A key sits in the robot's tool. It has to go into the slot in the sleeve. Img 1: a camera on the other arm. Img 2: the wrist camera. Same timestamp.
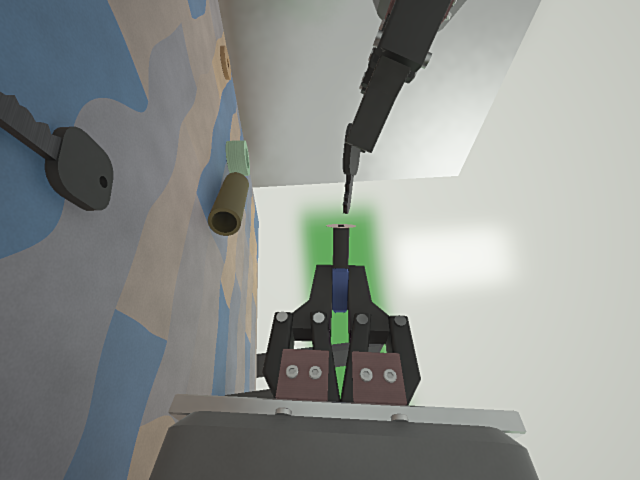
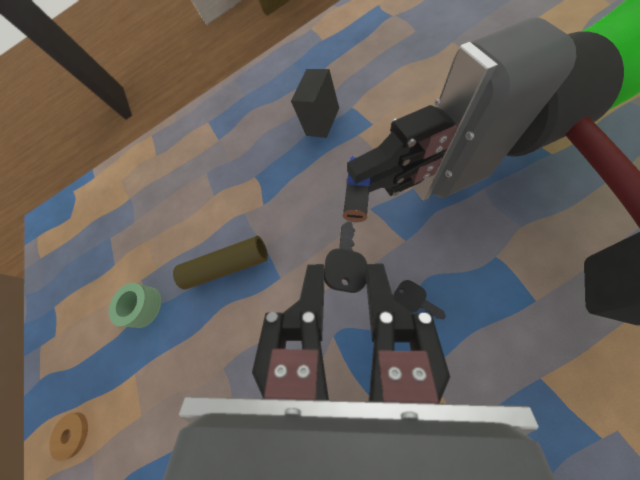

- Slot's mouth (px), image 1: [341, 225]
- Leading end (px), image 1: [345, 213]
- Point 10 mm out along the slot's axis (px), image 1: [341, 204]
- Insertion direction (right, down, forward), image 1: [0.00, 0.98, 0.18]
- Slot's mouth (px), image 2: [354, 216]
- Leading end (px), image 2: [349, 222]
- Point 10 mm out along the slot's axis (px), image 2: [353, 231]
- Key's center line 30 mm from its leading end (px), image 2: [345, 272]
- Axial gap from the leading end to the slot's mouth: 5.6 mm
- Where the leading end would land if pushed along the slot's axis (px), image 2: [350, 214]
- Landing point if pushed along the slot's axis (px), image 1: [345, 225]

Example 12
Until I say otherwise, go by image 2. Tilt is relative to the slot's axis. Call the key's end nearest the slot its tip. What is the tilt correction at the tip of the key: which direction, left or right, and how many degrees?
Right, 2°

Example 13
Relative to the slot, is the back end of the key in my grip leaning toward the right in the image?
Yes

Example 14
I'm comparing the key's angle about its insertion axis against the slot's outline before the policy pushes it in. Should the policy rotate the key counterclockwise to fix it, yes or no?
Yes.

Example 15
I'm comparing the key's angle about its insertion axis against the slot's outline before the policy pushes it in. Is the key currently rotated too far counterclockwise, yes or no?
No.

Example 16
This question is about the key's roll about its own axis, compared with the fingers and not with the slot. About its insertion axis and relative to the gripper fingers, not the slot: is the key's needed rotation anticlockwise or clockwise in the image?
anticlockwise

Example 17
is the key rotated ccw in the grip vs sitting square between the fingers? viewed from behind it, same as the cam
no

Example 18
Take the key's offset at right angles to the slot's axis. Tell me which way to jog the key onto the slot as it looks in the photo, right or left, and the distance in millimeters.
Right, 2.8 millimeters

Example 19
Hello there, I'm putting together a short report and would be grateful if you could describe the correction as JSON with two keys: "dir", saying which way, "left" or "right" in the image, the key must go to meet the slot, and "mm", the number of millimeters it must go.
{"dir": "right", "mm": 2.8}

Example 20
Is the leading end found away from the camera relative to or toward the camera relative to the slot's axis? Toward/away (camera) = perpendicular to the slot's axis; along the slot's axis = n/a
Toward

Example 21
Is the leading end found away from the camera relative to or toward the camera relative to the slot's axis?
Toward

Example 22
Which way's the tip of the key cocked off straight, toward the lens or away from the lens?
Away

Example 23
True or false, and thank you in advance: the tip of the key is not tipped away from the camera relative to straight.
False

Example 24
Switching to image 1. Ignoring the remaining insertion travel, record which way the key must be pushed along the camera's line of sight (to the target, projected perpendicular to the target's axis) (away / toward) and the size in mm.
Toward, 2.8 mm

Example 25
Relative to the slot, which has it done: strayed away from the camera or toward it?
away

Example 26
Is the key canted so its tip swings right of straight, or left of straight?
Left

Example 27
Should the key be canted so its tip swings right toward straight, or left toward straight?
Right
